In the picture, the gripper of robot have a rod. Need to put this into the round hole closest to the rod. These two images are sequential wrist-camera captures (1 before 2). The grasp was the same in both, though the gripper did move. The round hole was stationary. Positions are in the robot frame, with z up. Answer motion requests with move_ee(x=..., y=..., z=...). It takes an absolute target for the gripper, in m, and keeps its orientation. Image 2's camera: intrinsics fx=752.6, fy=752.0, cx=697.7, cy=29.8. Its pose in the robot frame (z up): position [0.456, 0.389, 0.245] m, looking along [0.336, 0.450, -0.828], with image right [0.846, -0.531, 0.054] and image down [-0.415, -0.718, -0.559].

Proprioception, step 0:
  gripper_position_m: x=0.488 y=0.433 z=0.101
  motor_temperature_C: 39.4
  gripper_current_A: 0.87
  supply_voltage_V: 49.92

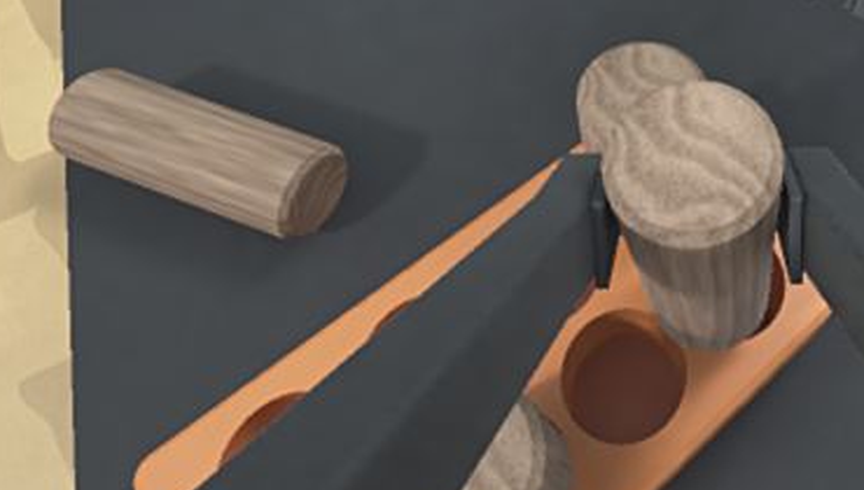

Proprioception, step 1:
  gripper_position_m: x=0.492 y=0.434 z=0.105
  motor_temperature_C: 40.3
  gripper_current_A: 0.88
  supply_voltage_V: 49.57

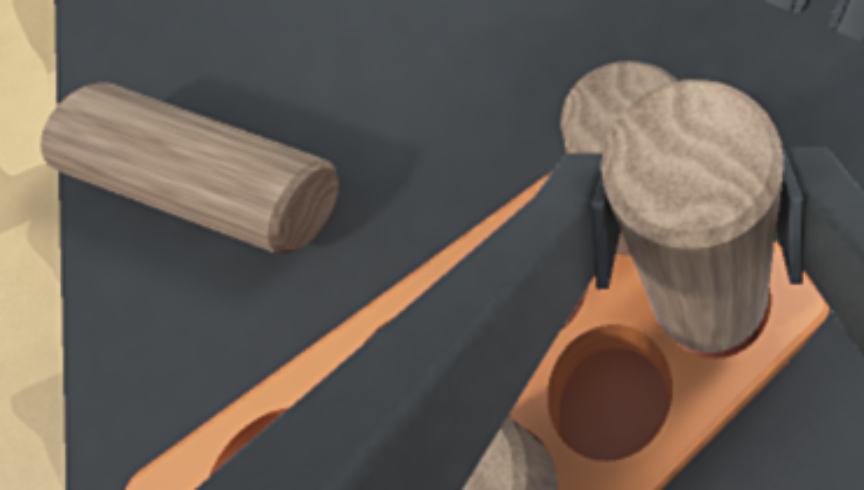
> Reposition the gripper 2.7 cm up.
move_ee(x=0.492, y=0.434, z=0.132)
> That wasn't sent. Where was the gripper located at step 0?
x=0.488 y=0.433 z=0.101
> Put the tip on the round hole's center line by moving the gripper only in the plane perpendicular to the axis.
move_ee(x=0.494, y=0.434, z=0.105)
